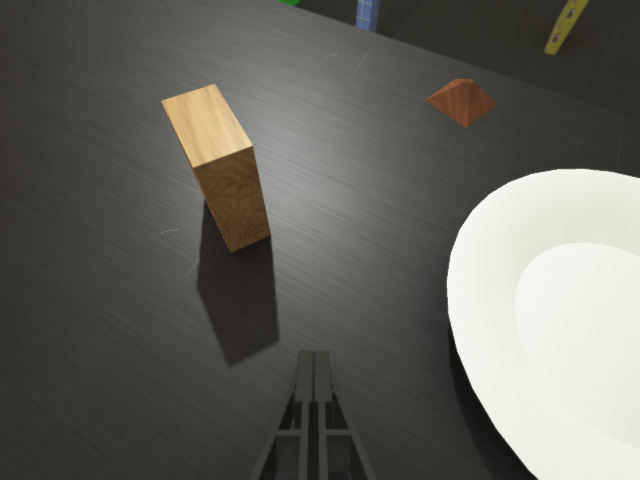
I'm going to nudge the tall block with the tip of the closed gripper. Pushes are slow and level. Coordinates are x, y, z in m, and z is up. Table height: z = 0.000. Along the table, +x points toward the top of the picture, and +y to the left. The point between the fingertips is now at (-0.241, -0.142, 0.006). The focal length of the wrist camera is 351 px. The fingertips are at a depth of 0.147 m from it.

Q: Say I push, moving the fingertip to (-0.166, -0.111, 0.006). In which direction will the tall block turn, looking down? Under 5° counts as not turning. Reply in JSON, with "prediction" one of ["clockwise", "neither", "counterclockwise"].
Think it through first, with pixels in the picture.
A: The push goes from (313, 362) to (254, 212).
In the picture, it goes mostly up.
The center of mass is at (223, 177). Projected to the push's height, it's at (234, 209).
The push's line passes right of the center of mass.
Pushing up, right of the center of mass, turns it counterclockwise.
Answer: {"prediction": "counterclockwise"}

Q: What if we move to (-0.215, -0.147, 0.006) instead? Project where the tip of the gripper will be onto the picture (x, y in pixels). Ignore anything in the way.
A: (325, 302)
